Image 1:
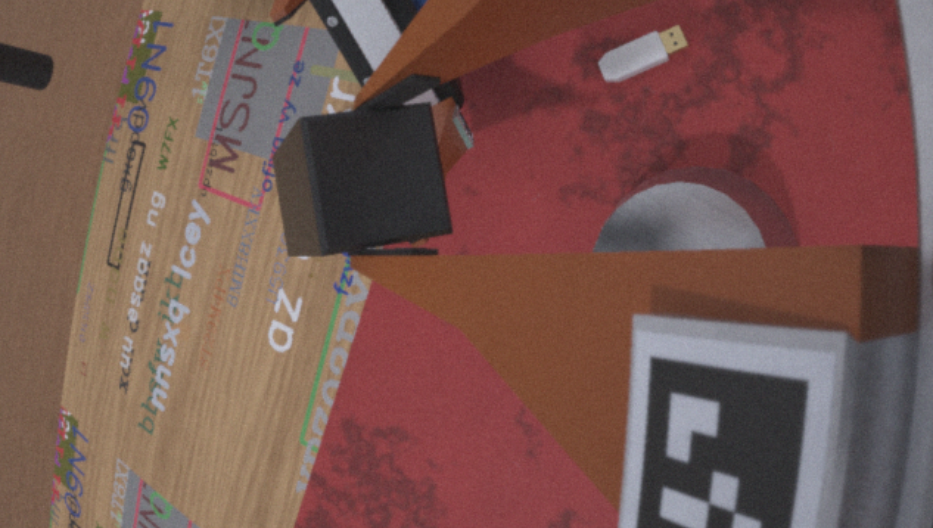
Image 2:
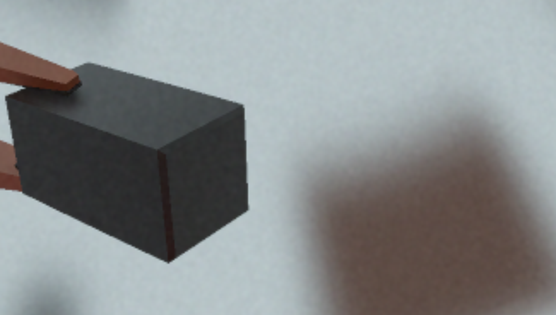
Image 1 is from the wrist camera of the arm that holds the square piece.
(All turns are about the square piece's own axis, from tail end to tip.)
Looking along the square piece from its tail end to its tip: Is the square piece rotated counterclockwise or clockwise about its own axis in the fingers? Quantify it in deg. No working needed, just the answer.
11° counterclockwise
